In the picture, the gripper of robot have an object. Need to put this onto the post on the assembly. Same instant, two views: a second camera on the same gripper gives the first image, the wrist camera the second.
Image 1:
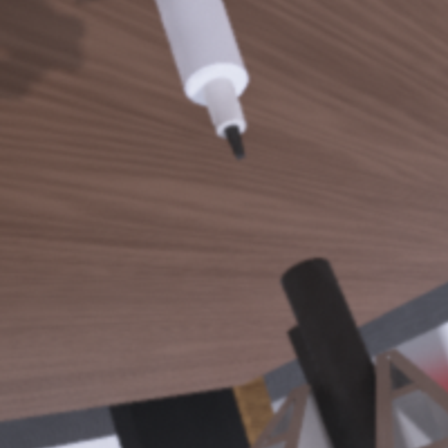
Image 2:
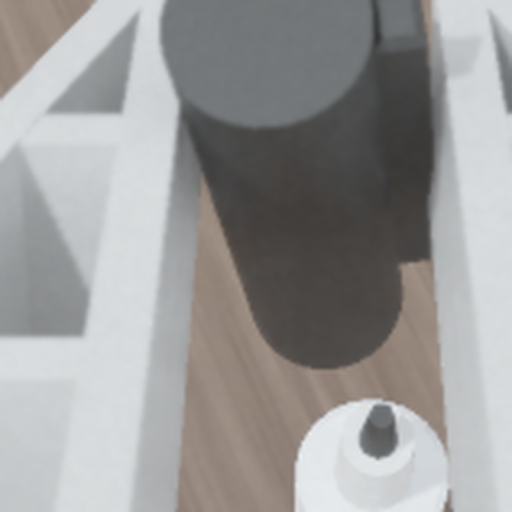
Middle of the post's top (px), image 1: (240, 157)
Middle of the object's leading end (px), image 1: (304, 271)
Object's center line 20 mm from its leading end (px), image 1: (347, 372)
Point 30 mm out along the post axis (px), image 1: (290, 306)
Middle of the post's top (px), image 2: (381, 415)
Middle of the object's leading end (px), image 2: (326, 295)
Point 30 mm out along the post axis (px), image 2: (406, 262)
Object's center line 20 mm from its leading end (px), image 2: (302, 190)
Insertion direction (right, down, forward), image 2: [-0.02, 0.49, 0.87]
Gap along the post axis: 25.0 mm
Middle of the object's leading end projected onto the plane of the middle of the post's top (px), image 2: (317, 418)
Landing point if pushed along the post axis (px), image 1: (262, 146)
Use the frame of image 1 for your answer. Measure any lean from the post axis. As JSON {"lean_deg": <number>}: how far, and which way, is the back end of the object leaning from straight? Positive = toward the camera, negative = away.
{"lean_deg": 5}
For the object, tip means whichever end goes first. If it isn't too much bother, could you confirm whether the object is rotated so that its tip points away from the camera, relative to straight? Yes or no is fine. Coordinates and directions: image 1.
Yes
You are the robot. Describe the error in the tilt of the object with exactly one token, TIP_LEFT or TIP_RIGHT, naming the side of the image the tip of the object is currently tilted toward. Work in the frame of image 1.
TIP_LEFT
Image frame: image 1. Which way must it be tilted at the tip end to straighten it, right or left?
right
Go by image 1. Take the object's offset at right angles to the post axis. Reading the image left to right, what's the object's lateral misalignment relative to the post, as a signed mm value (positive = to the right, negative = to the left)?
+4.4 mm
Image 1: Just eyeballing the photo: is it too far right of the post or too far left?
It's too far right.
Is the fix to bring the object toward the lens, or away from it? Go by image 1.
Away from the lens, 1.4 mm.
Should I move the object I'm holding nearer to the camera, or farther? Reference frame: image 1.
I should move it farther.
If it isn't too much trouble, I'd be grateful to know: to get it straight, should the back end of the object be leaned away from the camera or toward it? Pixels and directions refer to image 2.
Away
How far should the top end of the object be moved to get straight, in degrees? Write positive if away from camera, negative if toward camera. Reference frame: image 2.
+5°
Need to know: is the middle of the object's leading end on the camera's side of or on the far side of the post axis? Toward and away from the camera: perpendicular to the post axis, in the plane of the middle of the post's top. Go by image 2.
Camera's side
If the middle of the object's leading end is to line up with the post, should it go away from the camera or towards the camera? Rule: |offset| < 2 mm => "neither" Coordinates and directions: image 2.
neither
